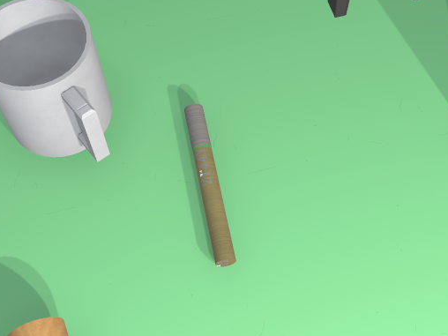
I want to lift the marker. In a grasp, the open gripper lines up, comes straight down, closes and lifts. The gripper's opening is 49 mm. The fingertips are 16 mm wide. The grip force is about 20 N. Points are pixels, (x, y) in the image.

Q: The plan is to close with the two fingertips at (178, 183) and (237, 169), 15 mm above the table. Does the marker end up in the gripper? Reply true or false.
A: false
